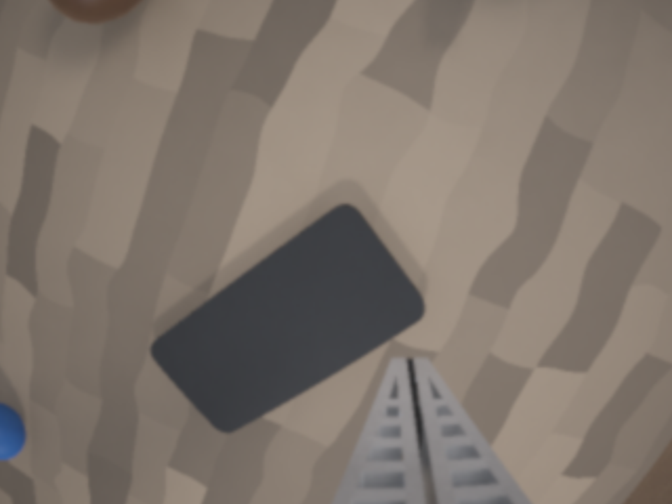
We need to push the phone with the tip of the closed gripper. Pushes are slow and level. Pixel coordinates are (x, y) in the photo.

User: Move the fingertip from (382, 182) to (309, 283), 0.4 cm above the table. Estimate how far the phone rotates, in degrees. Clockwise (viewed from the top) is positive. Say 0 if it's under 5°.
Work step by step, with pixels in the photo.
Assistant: In the photo, it goes mostly down.
The center of mass is at (277, 332).
The push's line passes through the center of mass.
Pushing down, through the center of mass, slides it with almost no turn.
Answer: 0
